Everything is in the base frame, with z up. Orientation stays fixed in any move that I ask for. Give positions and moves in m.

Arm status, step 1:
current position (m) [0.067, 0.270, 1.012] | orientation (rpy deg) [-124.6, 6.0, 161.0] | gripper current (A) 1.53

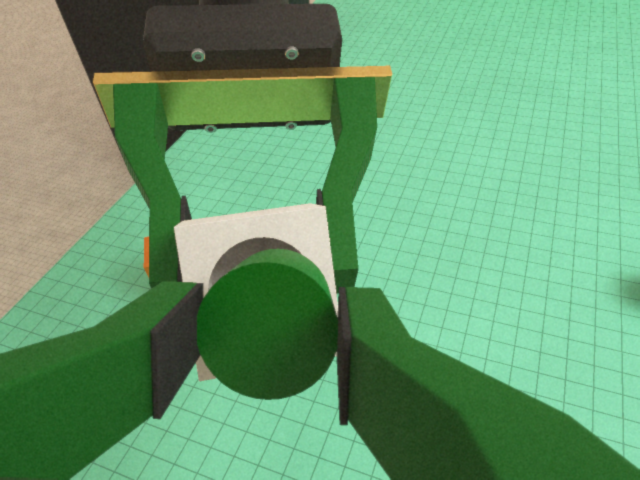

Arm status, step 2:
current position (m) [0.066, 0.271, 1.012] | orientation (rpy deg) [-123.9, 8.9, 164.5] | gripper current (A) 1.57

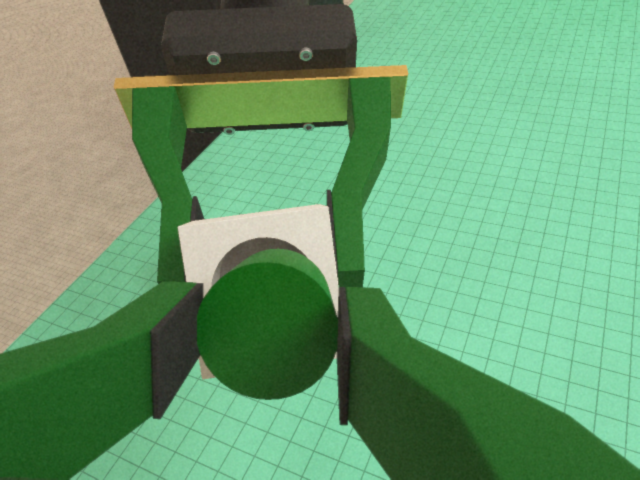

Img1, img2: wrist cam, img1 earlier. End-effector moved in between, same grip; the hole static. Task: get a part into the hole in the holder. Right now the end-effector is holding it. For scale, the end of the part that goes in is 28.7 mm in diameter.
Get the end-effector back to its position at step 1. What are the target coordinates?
[0.067, 0.270, 1.012]
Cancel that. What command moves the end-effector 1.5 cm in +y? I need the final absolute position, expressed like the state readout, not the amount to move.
[0.066, 0.286, 1.012]
